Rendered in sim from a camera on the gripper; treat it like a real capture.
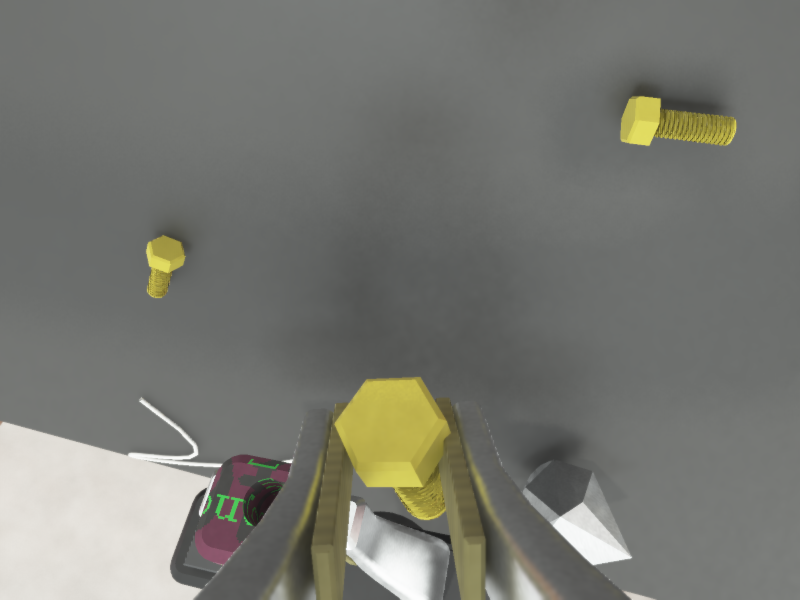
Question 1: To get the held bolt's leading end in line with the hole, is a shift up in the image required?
yes

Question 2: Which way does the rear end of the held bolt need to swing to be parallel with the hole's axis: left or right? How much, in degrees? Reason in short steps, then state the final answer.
Tip at [427, 495]
20 mm back along its center line: [401, 446]
If it were straight, that would be at [418, 461]
The difference has a component of 16.4 px left
At about 7.49 px/mm, that's 16.4 / 7.49 = 2.2 mm
Its rear end leans asin(2.2 / 20) = 6° that way, so its tip points right
Answer: right, 6°

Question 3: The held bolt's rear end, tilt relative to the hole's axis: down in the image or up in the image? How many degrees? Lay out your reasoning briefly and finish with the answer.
Tip at [427, 495]
20 mm back along its center line: [401, 446]
If it were straight, that would be at [418, 461]
The difference has a component of 15.7 px up in the image
At about 7.45 px/mm, that's 15.7 / 7.45 = 2.1 mm
Its rear end leans asin(2.1 / 20) = 6° that way, so its tip points down in the image
Answer: up, 6°
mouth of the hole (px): [266, 502]
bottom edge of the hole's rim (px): [263, 527]
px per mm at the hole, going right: 5.5
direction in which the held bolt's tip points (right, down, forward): [0.21, 0.59, 0.78]
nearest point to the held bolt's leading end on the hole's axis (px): [252, 492]
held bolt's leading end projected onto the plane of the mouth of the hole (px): [430, 505]
